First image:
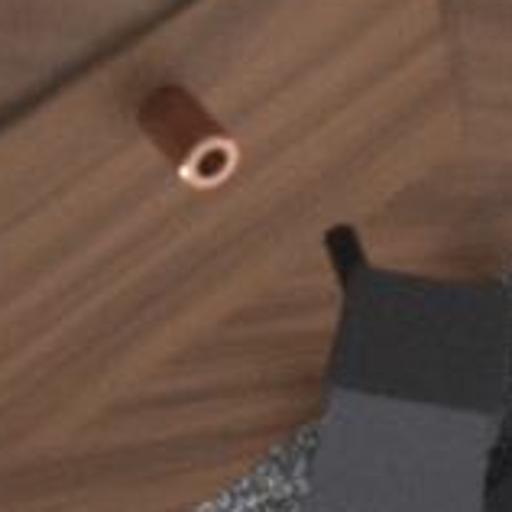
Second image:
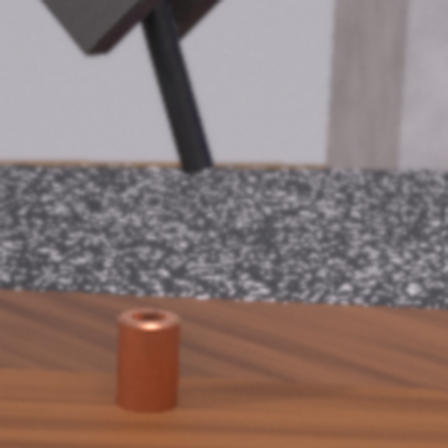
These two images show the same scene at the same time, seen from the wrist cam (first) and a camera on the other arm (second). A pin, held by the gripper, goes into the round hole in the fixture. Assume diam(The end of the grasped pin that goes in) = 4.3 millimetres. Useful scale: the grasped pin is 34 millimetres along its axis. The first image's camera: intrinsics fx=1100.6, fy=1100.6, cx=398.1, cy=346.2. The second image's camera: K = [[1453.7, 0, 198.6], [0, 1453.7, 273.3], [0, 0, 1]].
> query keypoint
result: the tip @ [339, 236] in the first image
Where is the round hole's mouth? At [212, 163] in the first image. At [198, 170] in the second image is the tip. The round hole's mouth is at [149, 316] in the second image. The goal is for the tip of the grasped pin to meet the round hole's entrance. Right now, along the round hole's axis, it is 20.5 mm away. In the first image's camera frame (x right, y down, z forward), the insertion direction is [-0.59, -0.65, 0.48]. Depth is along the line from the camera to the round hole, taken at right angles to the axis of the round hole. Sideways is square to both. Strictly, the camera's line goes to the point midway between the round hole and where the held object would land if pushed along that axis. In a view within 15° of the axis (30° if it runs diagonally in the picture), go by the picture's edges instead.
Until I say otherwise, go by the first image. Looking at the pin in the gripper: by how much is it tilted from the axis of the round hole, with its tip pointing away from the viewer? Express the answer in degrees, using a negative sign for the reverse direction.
10
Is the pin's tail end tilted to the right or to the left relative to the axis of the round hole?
Left
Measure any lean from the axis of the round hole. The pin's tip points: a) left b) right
b
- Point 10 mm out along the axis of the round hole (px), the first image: [252, 208]
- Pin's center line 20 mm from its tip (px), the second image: [156, 20]
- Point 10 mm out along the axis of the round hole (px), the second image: [151, 244]
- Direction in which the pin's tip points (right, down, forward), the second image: [0.27, 0.96, 0.11]
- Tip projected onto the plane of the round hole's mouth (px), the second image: [193, 321]
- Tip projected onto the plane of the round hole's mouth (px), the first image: [253, 143]
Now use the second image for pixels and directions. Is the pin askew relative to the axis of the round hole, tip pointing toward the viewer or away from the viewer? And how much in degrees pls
Toward, 8°
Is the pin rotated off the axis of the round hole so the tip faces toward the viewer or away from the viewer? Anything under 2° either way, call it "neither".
Toward
